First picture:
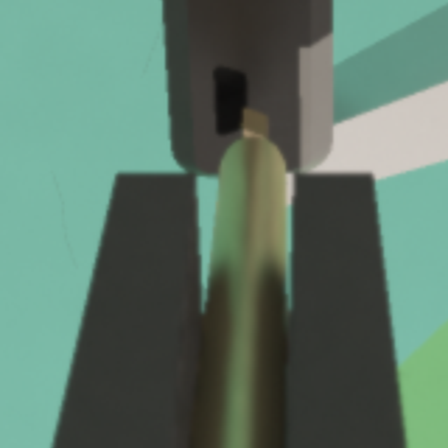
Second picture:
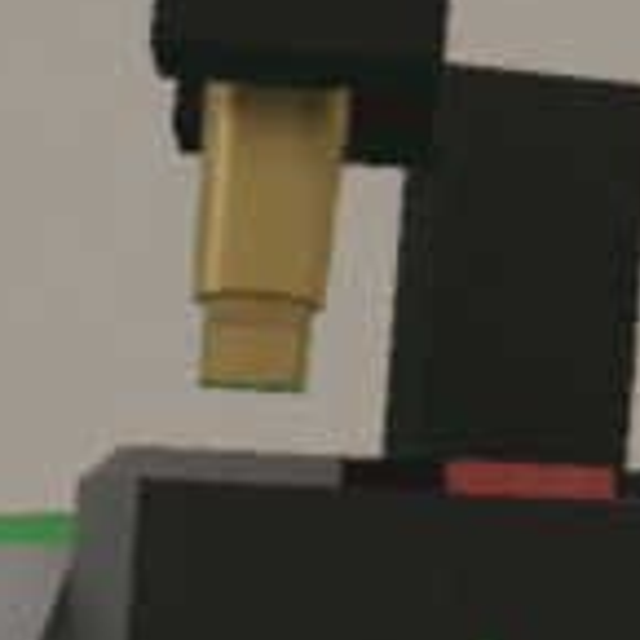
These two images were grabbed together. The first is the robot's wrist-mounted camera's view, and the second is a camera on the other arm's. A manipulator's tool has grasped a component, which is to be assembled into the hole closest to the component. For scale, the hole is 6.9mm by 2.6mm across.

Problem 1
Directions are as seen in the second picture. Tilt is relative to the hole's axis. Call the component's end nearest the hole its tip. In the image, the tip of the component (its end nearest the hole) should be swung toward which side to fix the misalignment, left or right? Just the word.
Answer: right
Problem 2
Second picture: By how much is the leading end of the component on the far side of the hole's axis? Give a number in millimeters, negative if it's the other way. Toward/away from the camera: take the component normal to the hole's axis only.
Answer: -2
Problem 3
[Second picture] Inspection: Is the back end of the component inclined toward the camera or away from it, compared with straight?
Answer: The back end is inclined 4° away from the camera.
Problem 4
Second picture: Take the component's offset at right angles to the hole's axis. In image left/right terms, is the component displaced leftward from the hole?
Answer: Yes
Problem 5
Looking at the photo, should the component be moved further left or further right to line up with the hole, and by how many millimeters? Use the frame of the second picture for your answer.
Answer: Further right, 1 mm
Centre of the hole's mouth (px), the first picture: [231, 101]
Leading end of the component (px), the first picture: [254, 139]
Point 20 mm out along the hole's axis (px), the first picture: [240, 268]
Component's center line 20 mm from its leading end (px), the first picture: [246, 309]
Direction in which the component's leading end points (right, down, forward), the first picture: [0.00, -0.59, 0.81]
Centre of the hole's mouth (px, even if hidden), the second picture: [258, 469]
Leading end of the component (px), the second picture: [249, 387]
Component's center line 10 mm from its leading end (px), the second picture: [266, 215]
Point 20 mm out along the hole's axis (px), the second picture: [279, 122]
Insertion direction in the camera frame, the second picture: [-0.06, 0.95, -0.29]
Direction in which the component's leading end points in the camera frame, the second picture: [-0.09, 0.93, -0.36]
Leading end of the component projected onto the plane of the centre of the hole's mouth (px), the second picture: [244, 463]
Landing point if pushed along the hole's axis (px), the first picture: [252, 106]
